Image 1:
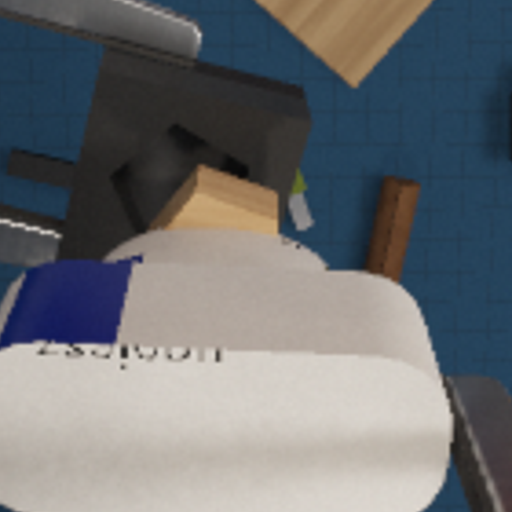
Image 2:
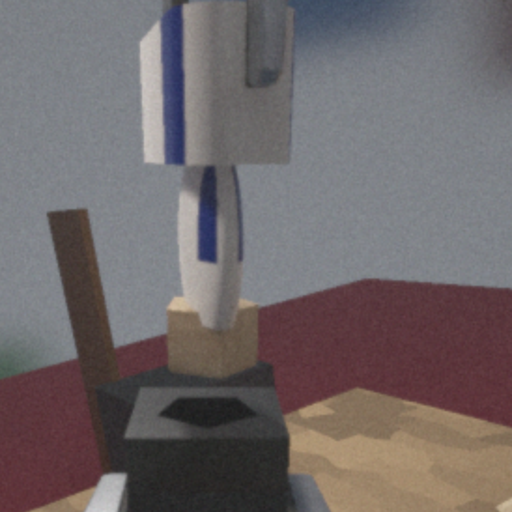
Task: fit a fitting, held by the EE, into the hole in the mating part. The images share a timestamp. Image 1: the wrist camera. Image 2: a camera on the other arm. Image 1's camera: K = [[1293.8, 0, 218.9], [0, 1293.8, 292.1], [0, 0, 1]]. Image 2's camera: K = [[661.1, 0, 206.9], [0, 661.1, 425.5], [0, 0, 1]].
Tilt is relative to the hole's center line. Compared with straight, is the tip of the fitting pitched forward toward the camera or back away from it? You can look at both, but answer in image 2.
The tip is pitched back away from the camera.
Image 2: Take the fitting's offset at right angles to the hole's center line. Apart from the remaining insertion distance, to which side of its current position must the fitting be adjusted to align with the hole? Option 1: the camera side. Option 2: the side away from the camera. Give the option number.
1
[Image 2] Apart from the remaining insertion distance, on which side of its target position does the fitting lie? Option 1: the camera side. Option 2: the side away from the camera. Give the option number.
2
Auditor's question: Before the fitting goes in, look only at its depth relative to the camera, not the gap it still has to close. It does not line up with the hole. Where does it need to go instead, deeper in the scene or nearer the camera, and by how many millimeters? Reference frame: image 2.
Nearer the camera, 6.9 mm
